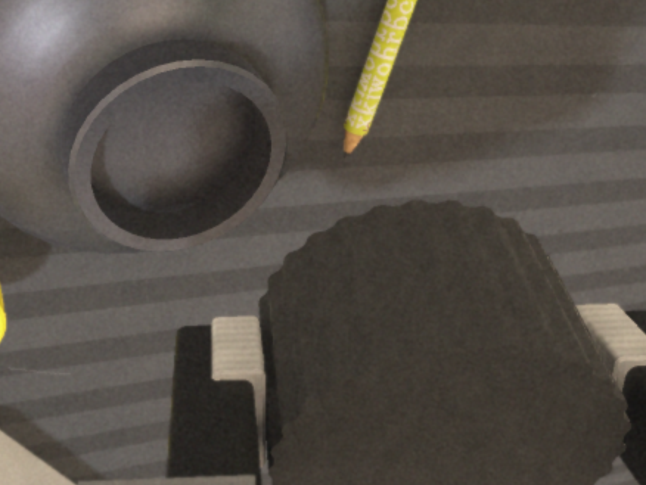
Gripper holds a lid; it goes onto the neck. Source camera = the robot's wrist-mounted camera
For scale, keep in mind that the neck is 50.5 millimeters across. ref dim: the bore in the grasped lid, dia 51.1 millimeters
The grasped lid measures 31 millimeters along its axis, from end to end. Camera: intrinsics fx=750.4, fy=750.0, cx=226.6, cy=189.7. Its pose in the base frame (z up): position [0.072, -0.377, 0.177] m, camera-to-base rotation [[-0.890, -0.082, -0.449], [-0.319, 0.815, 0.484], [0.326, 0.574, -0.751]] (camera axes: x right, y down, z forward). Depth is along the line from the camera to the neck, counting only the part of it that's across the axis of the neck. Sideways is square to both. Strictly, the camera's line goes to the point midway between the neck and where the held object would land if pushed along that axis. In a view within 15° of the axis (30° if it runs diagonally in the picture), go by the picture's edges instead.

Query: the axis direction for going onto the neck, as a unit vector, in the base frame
[0.00, 0.00, -1.00]

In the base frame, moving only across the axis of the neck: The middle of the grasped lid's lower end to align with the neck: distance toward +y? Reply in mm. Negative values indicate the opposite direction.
+2.2

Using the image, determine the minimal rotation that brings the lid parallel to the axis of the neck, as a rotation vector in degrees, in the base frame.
[7, -16, 0]

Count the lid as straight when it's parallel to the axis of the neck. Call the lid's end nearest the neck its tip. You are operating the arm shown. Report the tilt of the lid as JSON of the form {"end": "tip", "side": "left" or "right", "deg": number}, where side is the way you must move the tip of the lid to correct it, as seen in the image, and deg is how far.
{"end": "tip", "side": "left", "deg": 16.1}

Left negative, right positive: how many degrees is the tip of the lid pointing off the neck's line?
16.1°

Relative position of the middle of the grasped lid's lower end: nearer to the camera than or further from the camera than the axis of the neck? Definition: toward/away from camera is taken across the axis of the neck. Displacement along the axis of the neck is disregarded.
further
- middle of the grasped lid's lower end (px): (403, 313)
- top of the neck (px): (184, 166)
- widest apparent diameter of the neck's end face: 220 px
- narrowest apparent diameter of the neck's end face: 173 px
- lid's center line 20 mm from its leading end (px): (429, 403)
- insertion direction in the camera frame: [-0.33, -0.57, 0.75]
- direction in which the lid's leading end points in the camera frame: [-0.03, -0.62, 0.79]
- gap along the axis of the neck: 48.7 mm
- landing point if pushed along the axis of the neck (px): (300, 170)
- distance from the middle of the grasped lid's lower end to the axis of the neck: 29.4 mm
